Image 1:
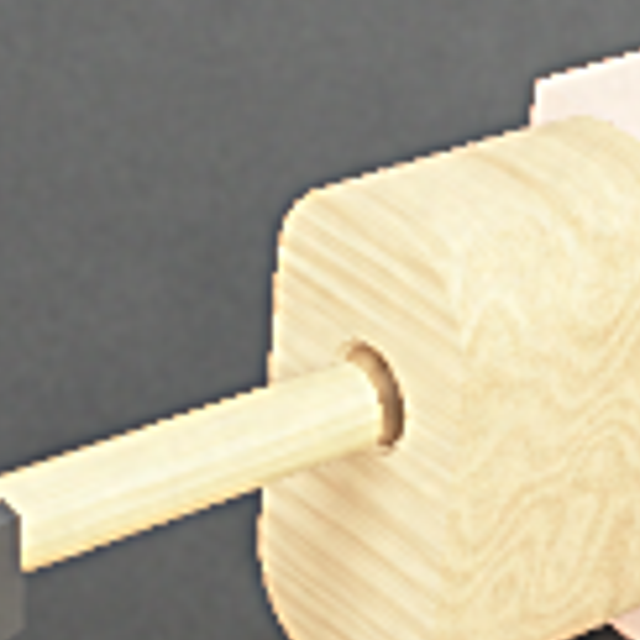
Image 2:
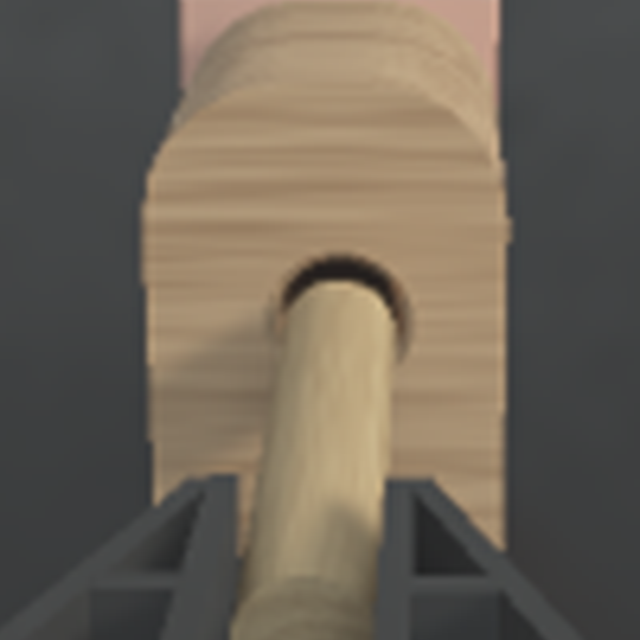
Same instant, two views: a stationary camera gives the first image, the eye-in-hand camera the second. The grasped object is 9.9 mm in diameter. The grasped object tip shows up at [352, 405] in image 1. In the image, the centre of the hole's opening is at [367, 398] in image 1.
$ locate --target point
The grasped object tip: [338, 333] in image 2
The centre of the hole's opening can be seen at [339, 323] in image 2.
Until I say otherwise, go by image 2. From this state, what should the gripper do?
It's lined up and straight, so push it straight in.
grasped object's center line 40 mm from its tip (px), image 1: [51, 511]
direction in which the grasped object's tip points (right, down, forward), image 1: [0.78, -0.35, 0.51]
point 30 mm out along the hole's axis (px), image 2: [324, 453]
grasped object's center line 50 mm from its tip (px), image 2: [312, 580]
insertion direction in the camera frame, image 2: [0.01, -0.39, 0.92]
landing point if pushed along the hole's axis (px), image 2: [339, 326]
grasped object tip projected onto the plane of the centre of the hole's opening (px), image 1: [366, 400]
